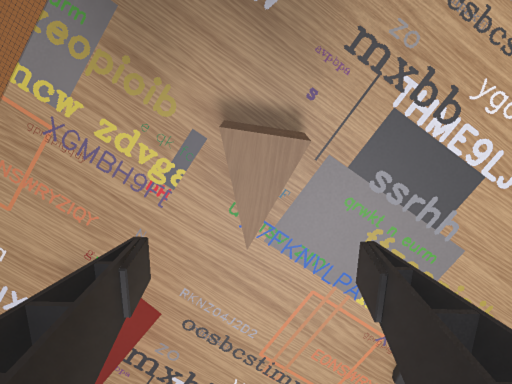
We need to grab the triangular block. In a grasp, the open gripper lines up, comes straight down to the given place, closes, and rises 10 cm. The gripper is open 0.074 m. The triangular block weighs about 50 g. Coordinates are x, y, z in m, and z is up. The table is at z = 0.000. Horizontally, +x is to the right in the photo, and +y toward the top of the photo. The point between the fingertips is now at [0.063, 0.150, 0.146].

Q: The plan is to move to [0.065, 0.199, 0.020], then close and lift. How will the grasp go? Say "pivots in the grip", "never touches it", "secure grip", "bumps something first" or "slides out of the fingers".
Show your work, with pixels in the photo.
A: Open fingertips: [200, 97] and [316, 99]
Their height above the table: 0.020 m
Way in: clear.
Between the pads: nothing. They close 0.008 m to the side of it.
Answer: never touches it
